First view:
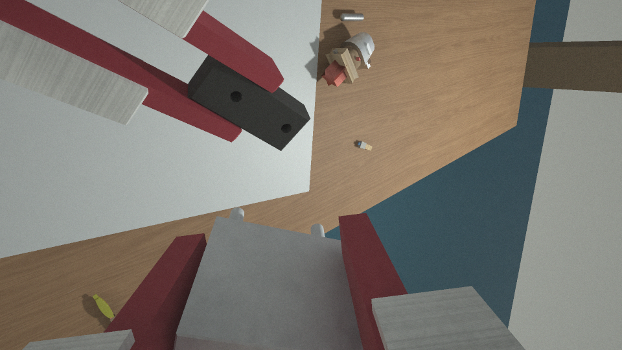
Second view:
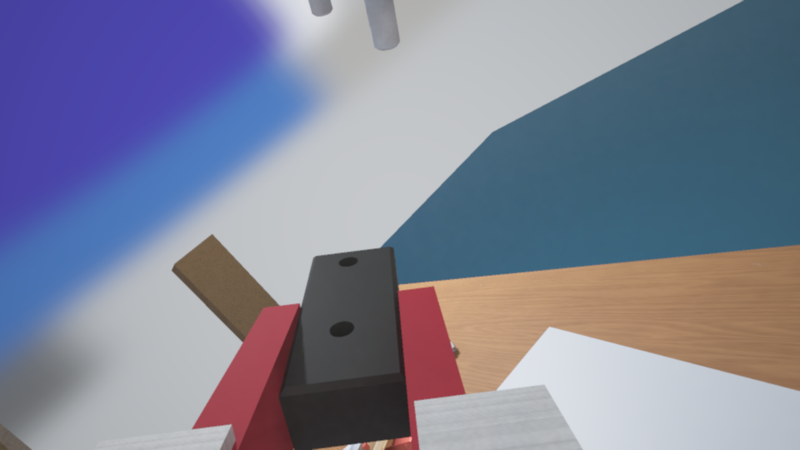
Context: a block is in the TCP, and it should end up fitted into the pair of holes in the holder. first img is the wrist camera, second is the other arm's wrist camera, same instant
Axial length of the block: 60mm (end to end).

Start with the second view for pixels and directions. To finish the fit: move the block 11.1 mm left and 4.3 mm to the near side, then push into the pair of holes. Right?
Not yet. Tilt the block's rear end 6° right and 17° to the far side, pivoting on its leading end. Twist it 25° clockwise, as seen from its rear end. Then make that move, and push it straight in.
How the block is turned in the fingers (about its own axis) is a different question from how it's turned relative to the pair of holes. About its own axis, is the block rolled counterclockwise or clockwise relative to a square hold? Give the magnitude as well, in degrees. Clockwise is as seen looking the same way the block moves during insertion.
22° clockwise
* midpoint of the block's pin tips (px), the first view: (278, 220)
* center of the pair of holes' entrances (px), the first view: (262, 113)
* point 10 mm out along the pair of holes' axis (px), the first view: (265, 124)
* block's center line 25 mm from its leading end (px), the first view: (276, 263)
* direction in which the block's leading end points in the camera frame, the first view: [-0.06, -0.43, 0.90]
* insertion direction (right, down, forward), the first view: [-0.24, -0.64, 0.74]
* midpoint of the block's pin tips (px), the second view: (351, 28)
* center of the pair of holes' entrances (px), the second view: (345, 291)
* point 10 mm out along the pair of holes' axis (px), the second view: (338, 256)
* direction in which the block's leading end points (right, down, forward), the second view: [0.17, 0.72, 0.67]
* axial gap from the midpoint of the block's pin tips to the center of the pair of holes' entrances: 60.2 mm
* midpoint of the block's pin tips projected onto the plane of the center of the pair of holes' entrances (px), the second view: (386, 275)
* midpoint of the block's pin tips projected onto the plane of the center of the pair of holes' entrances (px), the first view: (258, 133)
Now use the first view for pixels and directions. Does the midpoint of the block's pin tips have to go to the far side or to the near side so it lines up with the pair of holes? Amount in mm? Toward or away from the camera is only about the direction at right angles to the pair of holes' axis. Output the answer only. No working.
11.1 mm to the near side
